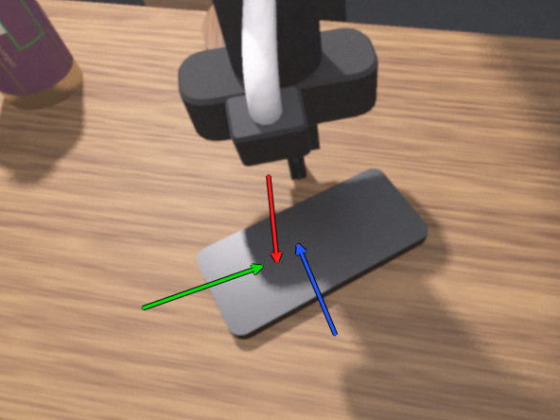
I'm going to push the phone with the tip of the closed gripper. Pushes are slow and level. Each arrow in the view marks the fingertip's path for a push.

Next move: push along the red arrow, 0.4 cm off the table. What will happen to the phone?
It slides, and turns counterclockwise by about 30° (seen from above).
